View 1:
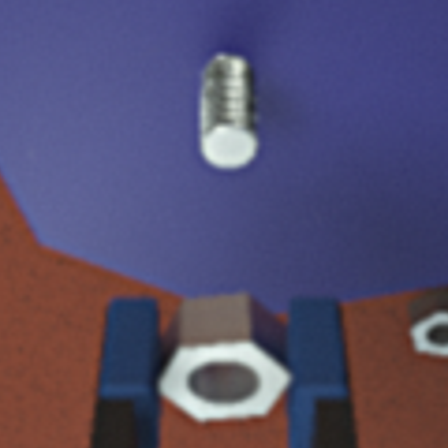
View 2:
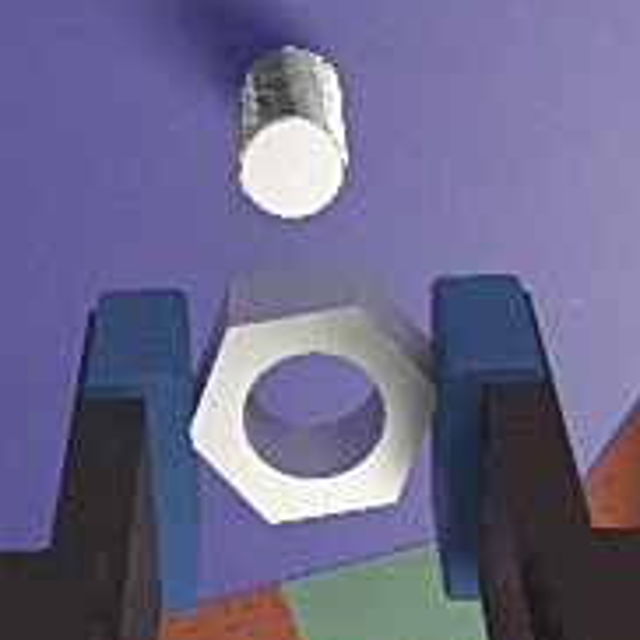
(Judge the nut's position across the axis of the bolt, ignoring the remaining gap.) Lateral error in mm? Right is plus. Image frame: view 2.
0.9 mm
